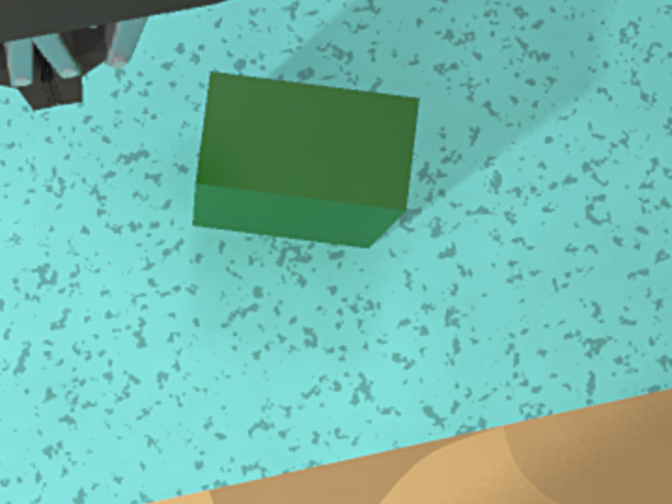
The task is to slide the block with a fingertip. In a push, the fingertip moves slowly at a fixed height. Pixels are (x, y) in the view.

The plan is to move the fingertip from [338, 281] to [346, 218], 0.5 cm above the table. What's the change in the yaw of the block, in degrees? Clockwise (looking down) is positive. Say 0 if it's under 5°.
-22

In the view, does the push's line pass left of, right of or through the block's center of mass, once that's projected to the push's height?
Right of it

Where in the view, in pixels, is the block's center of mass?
[296, 167]

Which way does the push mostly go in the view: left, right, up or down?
up
